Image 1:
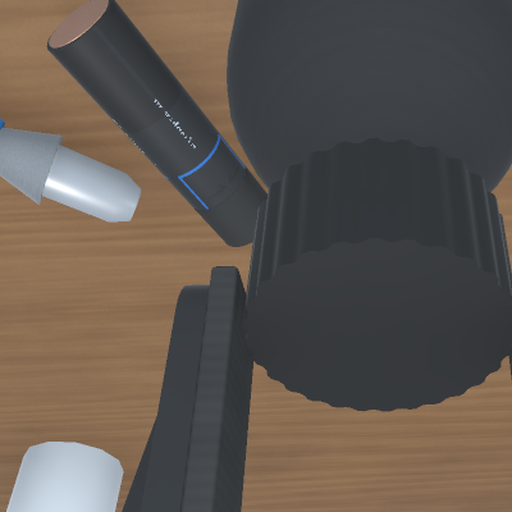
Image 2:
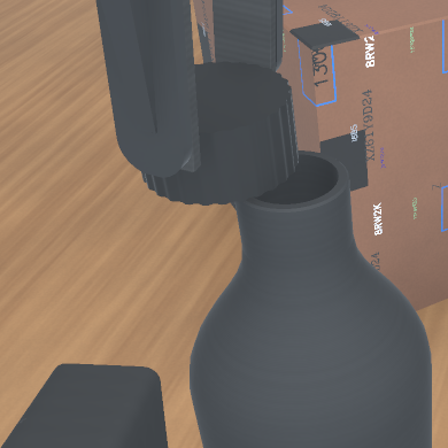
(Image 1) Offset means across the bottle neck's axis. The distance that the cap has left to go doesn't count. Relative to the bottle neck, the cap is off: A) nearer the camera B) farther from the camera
A
